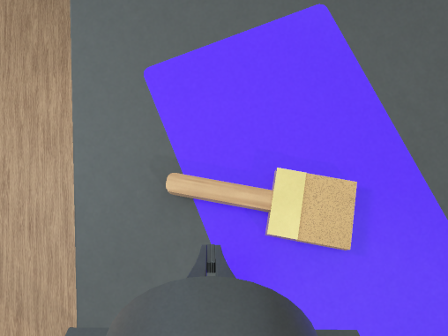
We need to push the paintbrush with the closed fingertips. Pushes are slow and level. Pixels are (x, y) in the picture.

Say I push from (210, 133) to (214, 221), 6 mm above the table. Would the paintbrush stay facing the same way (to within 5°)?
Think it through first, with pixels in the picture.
In the picture, it goes mostly down.
The center of mass is at (279, 202).
The push's line passes left of the center of mass.
Pushing down, left of the center of mass, turns it counterclockwise.
Answer: No
